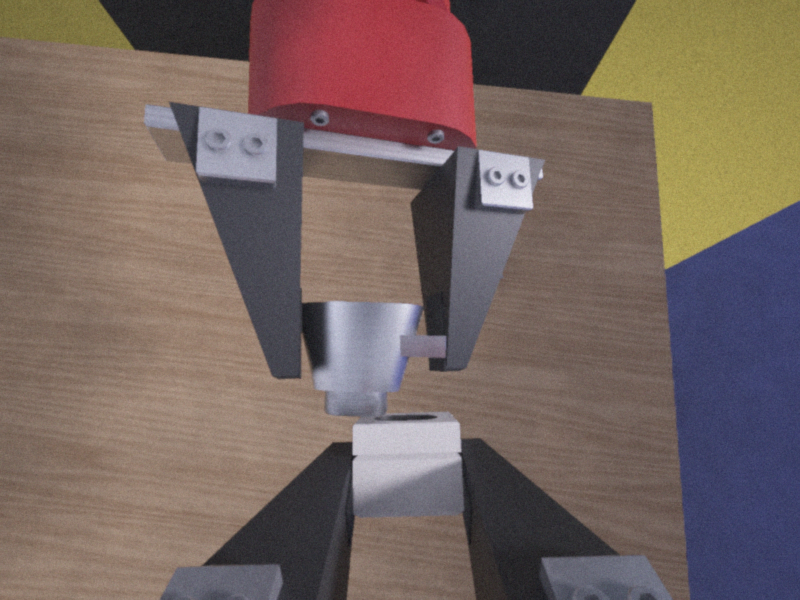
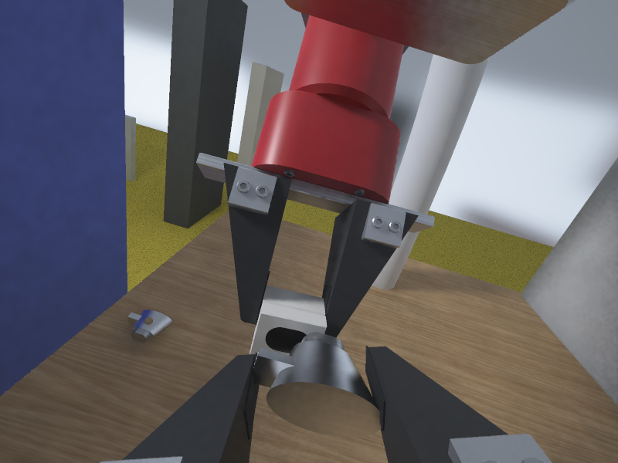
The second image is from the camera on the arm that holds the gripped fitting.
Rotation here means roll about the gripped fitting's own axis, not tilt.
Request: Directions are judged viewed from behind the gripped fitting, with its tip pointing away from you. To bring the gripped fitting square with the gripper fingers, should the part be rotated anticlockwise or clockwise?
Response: Anticlockwise

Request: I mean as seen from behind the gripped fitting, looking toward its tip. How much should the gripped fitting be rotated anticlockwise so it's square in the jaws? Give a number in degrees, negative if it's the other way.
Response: 21

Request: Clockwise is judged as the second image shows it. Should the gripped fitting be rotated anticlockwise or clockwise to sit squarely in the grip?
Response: Anticlockwise

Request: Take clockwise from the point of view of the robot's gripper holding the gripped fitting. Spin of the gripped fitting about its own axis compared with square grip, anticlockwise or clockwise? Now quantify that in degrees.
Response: 21 degrees clockwise
